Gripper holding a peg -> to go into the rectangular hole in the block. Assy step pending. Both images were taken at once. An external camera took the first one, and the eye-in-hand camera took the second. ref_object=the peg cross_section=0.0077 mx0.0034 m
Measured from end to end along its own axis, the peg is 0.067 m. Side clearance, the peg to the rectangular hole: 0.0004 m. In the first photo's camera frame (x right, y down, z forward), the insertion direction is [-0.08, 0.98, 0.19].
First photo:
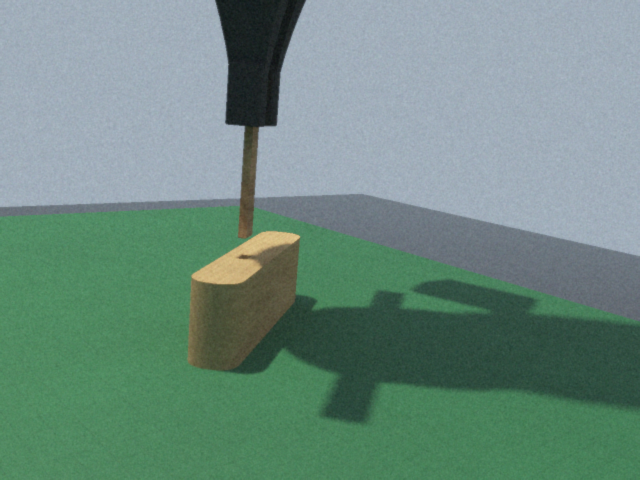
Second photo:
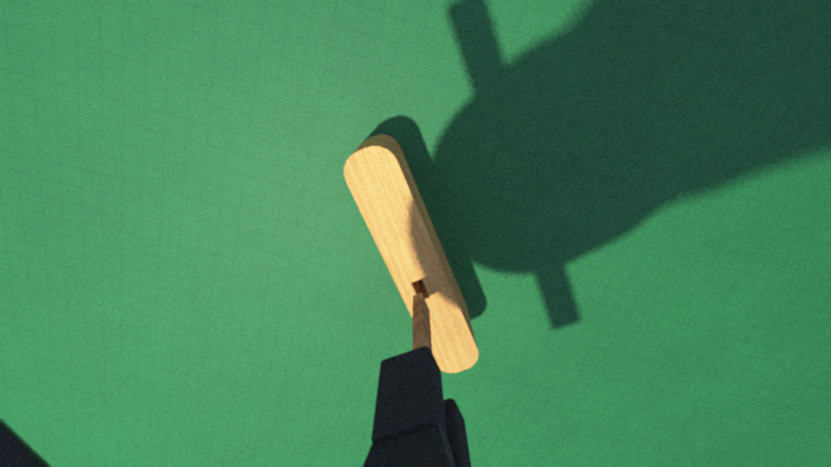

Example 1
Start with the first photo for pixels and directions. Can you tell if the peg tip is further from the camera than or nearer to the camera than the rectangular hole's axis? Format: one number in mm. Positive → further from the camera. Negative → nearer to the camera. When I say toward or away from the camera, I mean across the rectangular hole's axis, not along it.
-0.2
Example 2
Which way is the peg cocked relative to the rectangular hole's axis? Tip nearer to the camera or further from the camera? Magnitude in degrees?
0.4° nearer
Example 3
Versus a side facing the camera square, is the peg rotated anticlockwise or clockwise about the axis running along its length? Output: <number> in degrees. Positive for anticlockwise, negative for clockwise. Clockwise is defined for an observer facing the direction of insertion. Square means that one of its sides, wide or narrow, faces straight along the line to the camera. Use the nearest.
-17.1
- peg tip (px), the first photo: (245, 236)
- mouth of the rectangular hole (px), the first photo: (244, 256)
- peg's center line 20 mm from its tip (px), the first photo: (248, 186)
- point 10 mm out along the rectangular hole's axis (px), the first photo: (245, 231)
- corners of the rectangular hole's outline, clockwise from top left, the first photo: (235, 258), (242, 253), (252, 254), (246, 259)
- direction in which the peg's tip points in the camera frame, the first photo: [-0.08, 0.98, 0.19]
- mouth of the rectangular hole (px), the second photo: (420, 290)
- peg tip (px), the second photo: (421, 302)
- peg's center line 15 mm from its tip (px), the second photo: (421, 326)
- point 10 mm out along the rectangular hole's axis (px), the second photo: (421, 304)
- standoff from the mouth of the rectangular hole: 8.0 mm
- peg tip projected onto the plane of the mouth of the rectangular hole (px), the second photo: (420, 290)
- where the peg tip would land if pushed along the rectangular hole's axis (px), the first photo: (243, 256)
